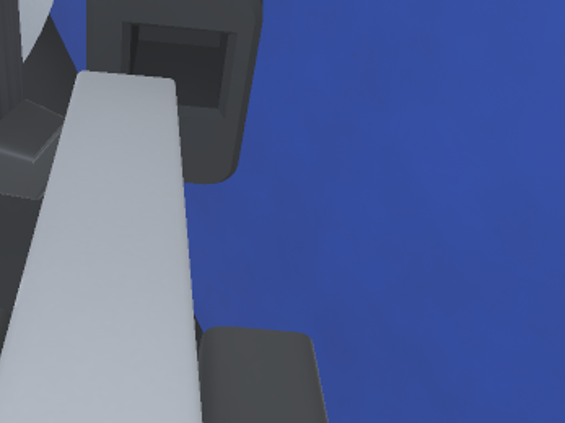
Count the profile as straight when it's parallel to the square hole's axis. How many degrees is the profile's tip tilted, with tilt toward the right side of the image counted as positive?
-2.6°
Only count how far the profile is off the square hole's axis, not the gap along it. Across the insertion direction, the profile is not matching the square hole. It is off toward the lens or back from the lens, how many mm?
Back from the lens, 2.9 mm.
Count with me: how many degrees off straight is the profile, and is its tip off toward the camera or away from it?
17.1 degrees, away from the camera.
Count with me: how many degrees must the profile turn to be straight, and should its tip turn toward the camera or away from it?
17.1 degrees, toward the camera.
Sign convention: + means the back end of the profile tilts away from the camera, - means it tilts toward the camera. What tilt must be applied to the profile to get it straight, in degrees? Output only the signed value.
+17.1
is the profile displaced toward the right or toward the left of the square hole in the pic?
toward the left
